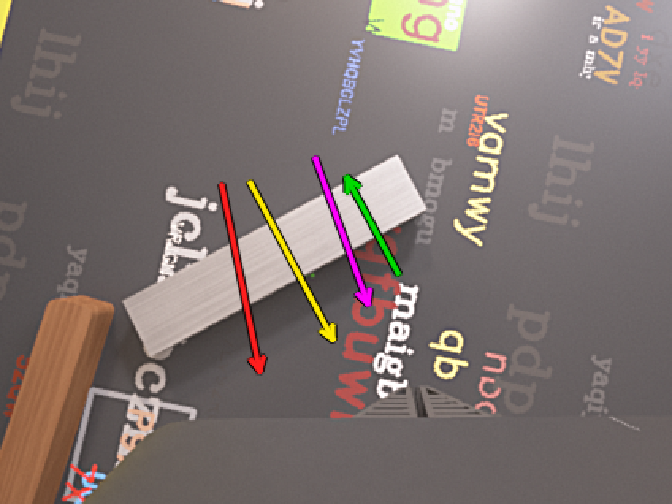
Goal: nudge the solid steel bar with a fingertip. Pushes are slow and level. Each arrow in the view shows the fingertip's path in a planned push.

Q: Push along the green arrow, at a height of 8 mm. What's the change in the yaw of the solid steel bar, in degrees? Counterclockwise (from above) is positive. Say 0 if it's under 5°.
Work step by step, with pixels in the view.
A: The push goes from (398, 273) to (347, 177).
In the view, it goes mostly up.
The center of mass is at (280, 254).
The push's line passes right of the center of mass.
Pushing up, right of the center of mass, turns it counterclockwise.
Answer: 27
